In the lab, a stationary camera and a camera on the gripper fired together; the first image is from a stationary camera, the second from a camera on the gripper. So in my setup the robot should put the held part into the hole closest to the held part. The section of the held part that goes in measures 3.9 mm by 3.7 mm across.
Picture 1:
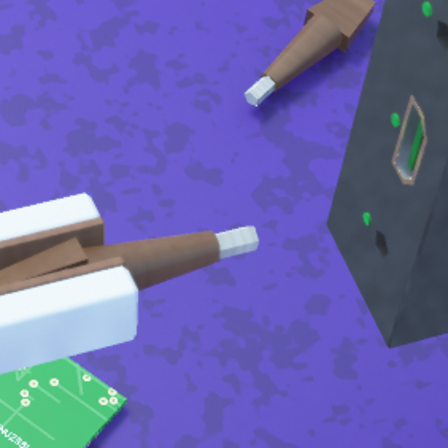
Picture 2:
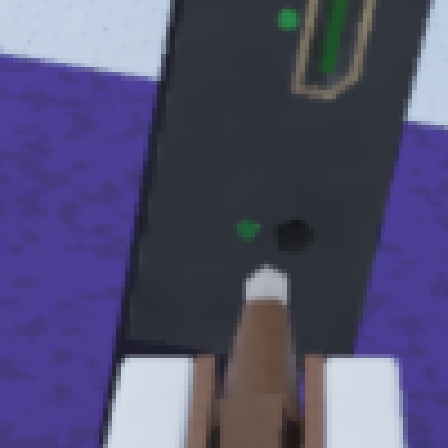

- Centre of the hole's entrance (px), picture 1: (381,244)
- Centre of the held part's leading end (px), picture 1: (254,236)
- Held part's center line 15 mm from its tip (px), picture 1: (162,259)
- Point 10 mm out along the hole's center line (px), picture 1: (323,258)
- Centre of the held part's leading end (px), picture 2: (268,283)
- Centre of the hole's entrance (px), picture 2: (293,236)
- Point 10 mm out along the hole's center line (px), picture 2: (292,283)
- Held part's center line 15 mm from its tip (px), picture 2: (263,371)
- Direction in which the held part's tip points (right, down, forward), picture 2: [0.00, -0.34, 0.94]
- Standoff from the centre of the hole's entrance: 21.1 mm
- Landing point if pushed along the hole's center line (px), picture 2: (273,184)
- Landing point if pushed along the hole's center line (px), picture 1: (379,205)
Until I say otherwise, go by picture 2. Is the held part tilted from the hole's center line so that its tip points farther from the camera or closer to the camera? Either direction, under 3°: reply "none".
none
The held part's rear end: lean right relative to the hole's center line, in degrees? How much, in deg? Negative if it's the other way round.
0
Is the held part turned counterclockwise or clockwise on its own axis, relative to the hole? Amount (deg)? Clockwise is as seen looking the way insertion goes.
16° counterclockwise
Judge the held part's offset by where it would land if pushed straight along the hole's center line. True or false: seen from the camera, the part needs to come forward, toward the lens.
False
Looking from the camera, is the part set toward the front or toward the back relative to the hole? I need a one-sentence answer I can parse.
It is set toward the front.
